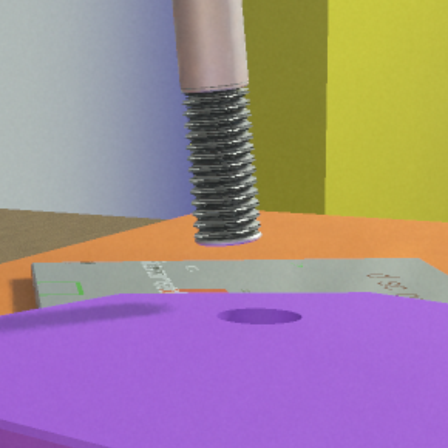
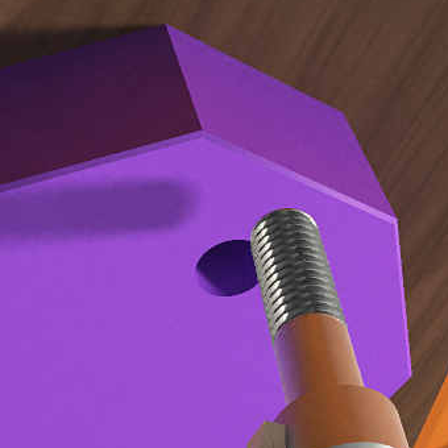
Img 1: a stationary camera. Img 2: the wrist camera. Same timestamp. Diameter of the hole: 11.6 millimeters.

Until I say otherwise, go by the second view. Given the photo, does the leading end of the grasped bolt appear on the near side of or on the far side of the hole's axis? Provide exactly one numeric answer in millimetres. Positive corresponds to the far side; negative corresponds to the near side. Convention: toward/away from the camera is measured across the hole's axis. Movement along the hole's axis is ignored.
-11.0

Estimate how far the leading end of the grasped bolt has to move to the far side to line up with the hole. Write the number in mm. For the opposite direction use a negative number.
11.0

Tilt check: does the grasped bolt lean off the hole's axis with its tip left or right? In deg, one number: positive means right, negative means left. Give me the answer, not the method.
5

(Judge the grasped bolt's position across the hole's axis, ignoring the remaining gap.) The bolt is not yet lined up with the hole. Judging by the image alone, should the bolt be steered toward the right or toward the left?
Toward the left

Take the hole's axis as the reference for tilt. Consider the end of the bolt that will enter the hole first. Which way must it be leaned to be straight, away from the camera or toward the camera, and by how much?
Toward the camera, 4°
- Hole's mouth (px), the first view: [259, 316]
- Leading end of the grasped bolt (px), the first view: [228, 240]
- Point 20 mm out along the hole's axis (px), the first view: [260, 169]
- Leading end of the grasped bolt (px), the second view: [283, 234]
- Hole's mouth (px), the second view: [231, 268]
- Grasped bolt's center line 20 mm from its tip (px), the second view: [308, 329]
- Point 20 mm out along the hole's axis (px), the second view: [262, 361]
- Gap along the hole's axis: 8.4 mm
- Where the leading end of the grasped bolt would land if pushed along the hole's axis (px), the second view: [269, 197]
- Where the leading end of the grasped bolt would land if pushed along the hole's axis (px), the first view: [227, 298]

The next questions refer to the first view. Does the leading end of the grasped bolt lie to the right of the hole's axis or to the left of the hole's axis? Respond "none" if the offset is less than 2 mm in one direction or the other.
Left

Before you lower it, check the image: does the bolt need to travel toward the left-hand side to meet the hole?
No

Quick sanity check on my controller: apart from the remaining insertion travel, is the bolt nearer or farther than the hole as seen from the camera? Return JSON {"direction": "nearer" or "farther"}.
{"direction": "farther"}
